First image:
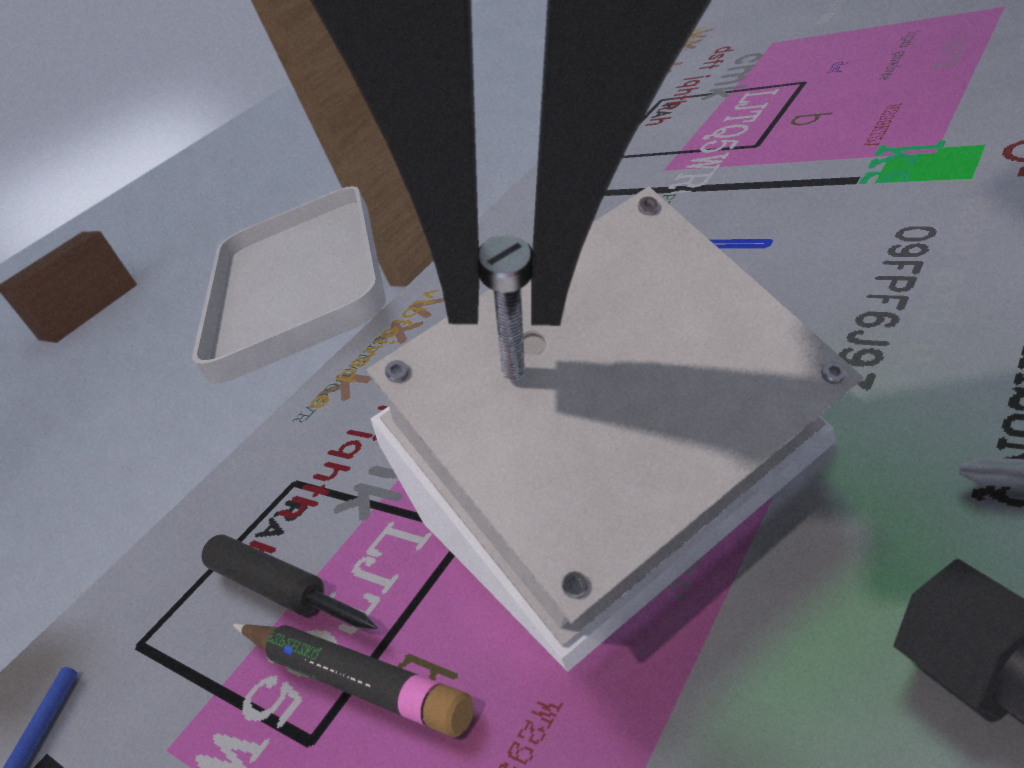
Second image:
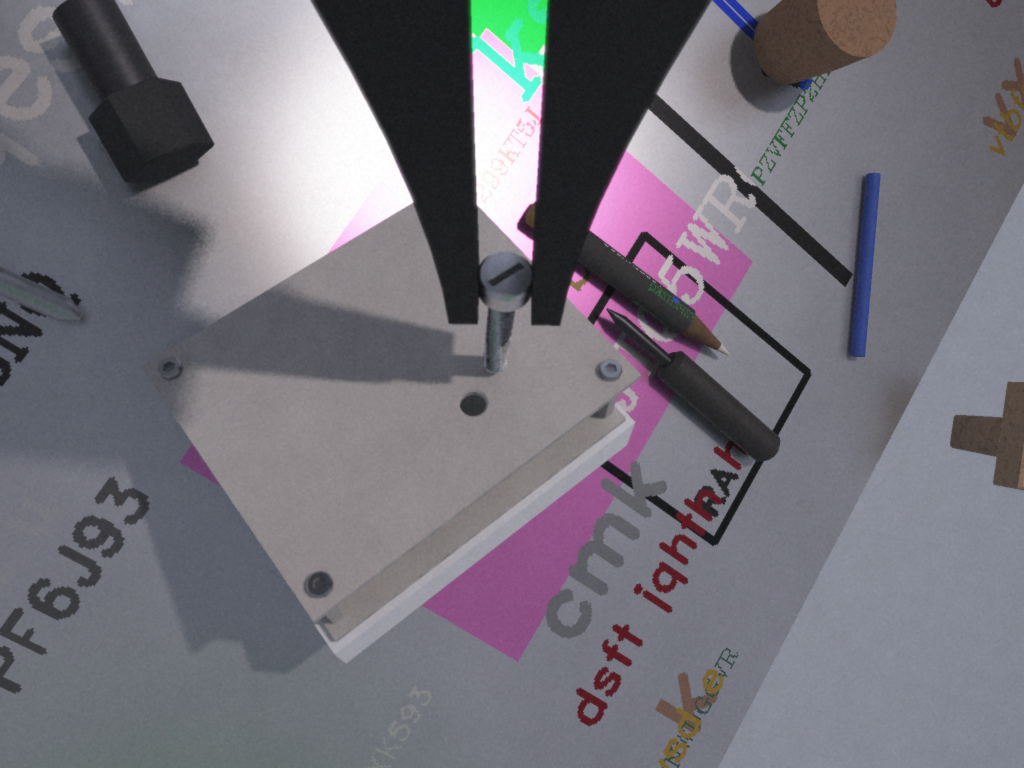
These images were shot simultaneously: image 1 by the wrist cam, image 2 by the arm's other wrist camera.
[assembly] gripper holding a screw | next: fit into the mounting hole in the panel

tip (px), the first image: (513, 370)
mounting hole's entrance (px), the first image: (533, 342)
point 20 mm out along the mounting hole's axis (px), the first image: (536, 298)
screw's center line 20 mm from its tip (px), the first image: (509, 322)
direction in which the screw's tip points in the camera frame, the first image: [0.04, 0.53, 0.85]
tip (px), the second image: (494, 362)
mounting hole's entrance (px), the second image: (472, 403)
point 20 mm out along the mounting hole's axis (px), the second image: (470, 365)
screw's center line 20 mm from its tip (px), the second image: (499, 326)
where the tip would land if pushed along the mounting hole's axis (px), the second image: (494, 367)
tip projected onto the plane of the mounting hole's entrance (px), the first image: (513, 376)

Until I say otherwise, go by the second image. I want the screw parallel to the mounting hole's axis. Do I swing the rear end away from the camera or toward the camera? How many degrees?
4° away

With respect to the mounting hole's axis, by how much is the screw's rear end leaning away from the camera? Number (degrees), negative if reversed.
-4

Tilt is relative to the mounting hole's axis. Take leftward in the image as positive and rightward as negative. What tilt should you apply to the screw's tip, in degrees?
-3°

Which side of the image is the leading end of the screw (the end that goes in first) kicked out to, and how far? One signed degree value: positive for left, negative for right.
3°

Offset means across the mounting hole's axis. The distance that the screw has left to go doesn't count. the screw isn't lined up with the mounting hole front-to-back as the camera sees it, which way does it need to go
forward, toward the camera

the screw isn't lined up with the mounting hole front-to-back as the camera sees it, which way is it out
back, away from the camera
